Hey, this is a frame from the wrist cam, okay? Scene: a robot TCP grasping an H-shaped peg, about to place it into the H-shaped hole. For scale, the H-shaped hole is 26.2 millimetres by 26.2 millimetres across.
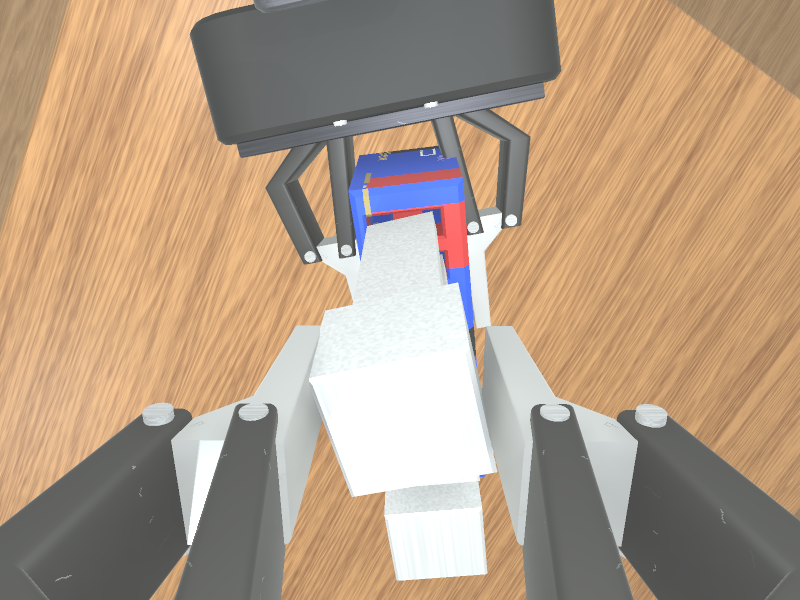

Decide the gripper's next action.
Twist the H-shaped peg 7° clockwise, as seen from its rear end. Then push it straight in.
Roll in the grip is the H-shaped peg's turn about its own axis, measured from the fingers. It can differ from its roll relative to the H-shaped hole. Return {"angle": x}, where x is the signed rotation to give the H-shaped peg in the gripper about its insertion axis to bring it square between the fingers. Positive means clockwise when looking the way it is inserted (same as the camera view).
{"angle": 14}
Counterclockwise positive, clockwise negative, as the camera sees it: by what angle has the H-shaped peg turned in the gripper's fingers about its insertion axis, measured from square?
14°
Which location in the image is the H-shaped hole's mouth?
x=407, y=248
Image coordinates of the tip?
x=407, y=248
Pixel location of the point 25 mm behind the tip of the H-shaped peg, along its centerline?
x=407, y=278
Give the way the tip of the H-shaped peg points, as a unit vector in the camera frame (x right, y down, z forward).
[0.01, -0.46, 0.89]
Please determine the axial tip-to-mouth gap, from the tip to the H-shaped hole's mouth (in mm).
1
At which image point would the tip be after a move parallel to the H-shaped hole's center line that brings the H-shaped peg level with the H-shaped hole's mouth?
x=407, y=247
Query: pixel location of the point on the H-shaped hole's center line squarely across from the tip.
x=407, y=249
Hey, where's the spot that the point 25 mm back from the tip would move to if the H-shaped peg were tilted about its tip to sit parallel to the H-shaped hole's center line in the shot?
x=407, y=278
